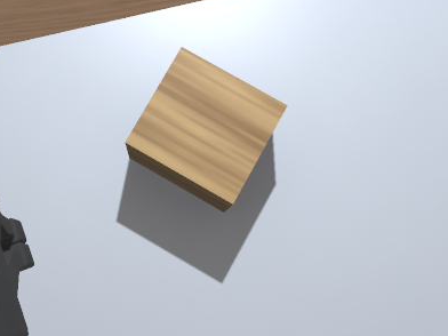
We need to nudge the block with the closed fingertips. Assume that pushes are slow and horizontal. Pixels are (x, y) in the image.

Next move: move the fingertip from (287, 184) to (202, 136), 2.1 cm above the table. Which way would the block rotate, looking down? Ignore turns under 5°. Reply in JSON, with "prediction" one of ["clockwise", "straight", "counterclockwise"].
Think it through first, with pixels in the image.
In the image, it goes mostly left.
The center of mass is at (203, 133).
The push's line passes through the center of mass.
Pushing left, through the center of mass, slides it with almost no turn.
Answer: {"prediction": "straight"}
